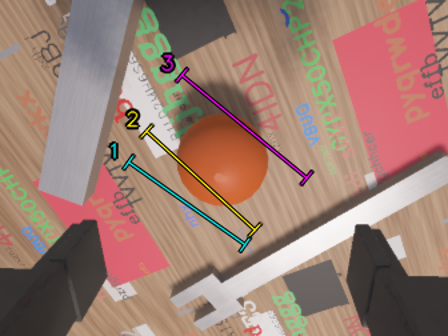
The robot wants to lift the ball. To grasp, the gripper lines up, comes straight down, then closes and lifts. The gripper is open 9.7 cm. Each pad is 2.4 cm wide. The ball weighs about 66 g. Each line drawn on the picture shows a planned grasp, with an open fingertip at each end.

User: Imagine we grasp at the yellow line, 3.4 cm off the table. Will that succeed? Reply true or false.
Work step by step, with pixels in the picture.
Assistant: Open fingertips: (146, 131) and (254, 229)
Way in: clear.
The fingers overlap it by 2.4 cm from their tips.
Width at the pads: 5.5 cm
Once gripped, the pads press on it about 15° from head-on.
Weight: about 66 g
Center of mass: (222, 160), 1.8 cm horizontally from the middle of where it's gripped
The pads can hold that.
Answer: true
